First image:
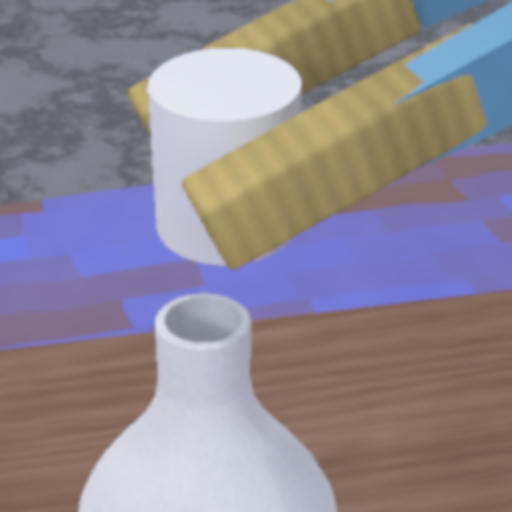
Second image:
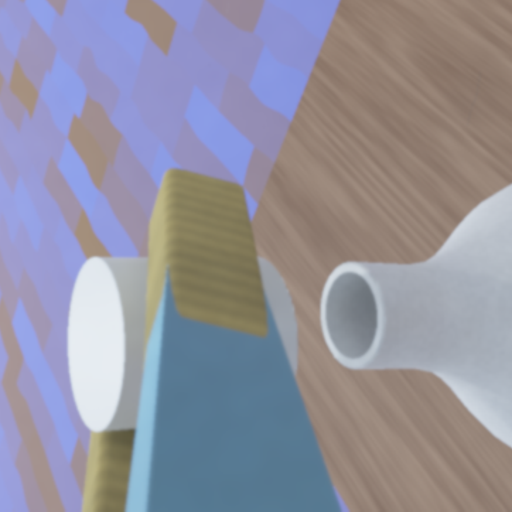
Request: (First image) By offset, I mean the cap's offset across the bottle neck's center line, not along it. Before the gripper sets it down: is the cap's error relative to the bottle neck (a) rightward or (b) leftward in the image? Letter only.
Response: a
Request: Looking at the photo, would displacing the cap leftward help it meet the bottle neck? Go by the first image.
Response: Yes
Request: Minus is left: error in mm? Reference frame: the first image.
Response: 2.9 mm
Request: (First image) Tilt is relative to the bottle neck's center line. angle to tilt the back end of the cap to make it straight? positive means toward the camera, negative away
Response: -5°
